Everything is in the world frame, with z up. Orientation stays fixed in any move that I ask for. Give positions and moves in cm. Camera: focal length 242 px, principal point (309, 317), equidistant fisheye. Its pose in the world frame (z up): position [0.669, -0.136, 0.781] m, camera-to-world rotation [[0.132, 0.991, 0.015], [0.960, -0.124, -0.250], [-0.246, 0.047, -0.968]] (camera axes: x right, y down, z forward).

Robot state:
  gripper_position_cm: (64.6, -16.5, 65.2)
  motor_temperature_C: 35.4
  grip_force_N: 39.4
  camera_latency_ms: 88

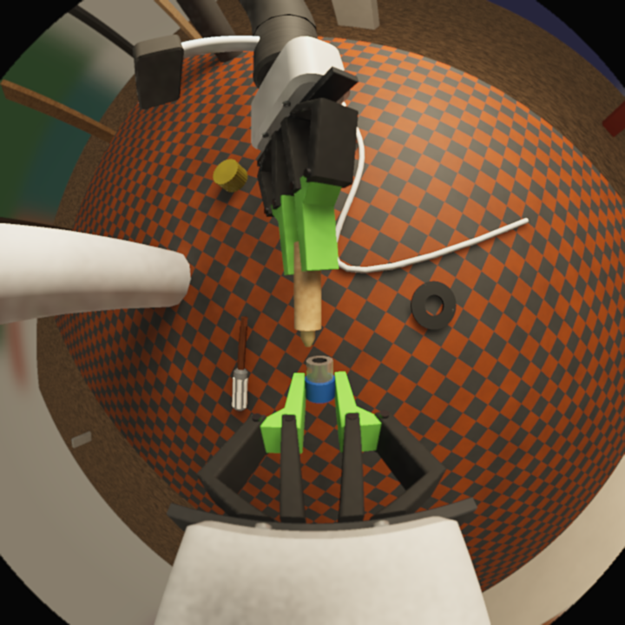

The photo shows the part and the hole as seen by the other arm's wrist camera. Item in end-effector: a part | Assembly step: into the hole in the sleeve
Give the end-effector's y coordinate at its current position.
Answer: -16.5 cm
